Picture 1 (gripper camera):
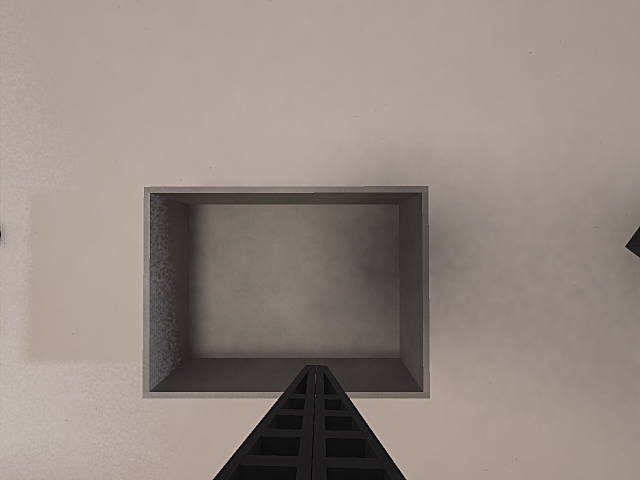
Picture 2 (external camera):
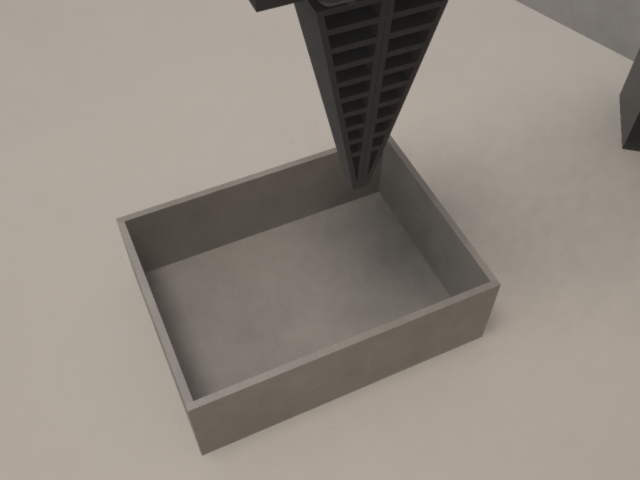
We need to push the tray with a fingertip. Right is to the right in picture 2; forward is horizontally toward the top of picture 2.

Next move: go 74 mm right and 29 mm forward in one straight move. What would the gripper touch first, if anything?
Nothing
